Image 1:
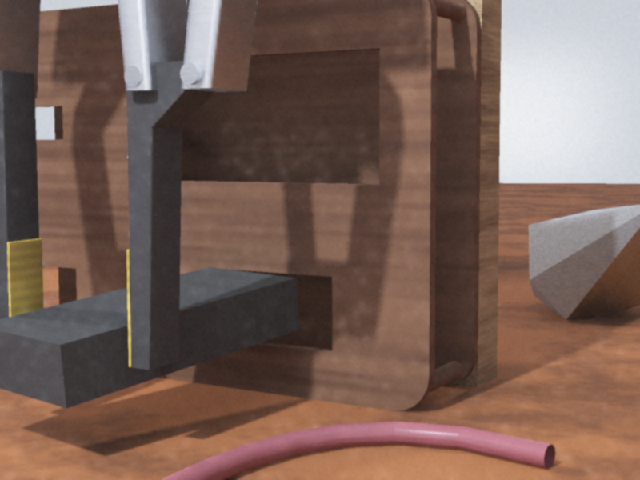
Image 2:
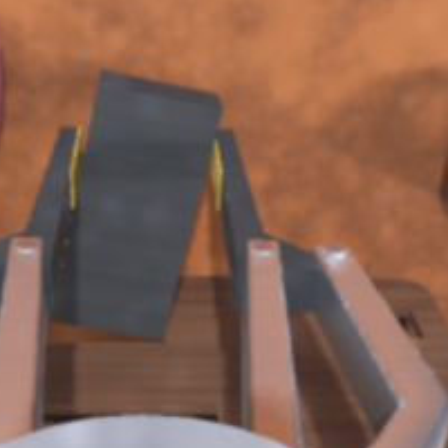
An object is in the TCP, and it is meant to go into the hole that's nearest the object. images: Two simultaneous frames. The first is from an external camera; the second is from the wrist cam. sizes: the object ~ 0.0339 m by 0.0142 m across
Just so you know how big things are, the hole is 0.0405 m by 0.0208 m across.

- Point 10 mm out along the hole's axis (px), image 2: (99, 294)
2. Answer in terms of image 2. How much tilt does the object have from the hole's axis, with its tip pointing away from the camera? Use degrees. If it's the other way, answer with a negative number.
-5
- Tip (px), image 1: (253, 297)
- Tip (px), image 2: (107, 317)
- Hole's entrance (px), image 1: (269, 308)
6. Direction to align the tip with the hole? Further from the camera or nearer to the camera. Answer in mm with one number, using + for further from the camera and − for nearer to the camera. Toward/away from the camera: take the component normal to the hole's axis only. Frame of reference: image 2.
+3.9
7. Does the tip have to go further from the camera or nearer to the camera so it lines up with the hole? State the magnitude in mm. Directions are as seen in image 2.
3.9 mm further
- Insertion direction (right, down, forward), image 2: [-0.03, 0.89, 0.45]
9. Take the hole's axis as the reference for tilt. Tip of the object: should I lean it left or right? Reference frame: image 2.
Right.
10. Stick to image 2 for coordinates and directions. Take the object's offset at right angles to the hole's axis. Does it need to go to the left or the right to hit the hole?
left
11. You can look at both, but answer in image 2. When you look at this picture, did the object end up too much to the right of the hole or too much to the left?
right
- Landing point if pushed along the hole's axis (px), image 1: (261, 295)
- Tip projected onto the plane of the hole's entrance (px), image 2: (107, 328)
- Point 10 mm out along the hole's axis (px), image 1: (249, 314)
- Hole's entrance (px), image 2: (99, 320)
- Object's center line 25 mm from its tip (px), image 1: (185, 316)
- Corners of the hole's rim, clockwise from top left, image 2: (38, 299), (163, 300), (164, 343), (29, 342)
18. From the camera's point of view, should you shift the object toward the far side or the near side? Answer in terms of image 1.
The near side
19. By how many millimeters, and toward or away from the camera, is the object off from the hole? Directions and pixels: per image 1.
1.6 mm away from the camera.
